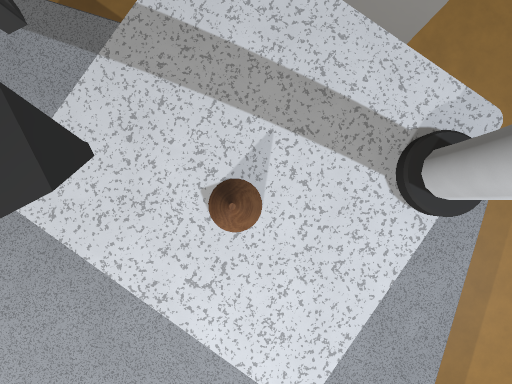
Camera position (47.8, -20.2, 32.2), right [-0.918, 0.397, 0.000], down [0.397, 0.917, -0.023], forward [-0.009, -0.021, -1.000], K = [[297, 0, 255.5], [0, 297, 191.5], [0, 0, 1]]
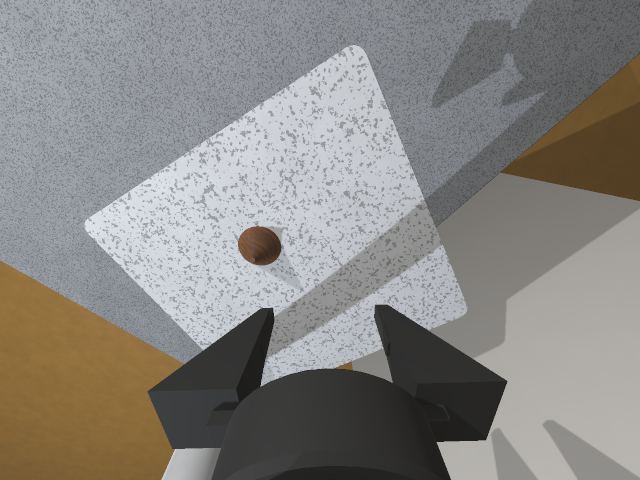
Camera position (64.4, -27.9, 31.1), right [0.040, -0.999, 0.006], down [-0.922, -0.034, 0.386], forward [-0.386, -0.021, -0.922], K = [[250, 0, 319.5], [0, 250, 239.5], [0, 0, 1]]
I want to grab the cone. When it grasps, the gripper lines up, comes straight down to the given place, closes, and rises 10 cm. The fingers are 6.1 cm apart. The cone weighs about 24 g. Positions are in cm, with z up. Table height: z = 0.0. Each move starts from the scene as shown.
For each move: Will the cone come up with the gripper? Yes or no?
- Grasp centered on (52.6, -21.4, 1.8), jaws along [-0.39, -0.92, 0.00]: No
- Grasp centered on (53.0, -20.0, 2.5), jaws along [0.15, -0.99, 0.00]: No
